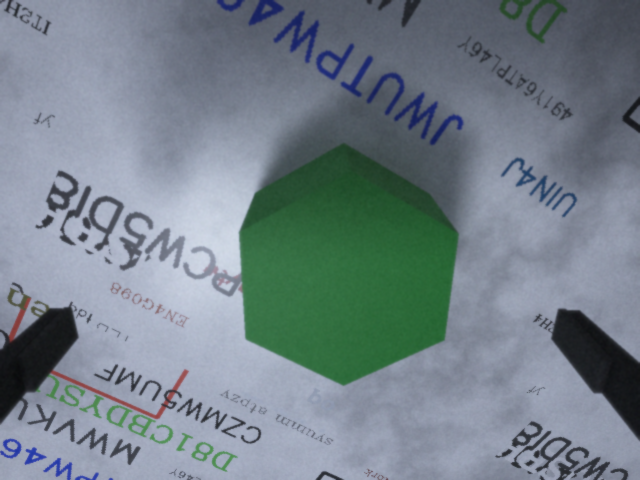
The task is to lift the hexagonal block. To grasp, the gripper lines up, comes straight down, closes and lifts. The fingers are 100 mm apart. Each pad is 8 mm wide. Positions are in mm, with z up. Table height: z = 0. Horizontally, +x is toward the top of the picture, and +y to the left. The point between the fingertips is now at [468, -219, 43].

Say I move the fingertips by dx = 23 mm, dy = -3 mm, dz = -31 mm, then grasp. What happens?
It slips out as the fingers close.

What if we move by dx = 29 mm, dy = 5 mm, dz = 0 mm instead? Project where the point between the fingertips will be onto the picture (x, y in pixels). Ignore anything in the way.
[285, 187]

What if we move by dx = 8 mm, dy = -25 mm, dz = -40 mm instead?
[404, 218]
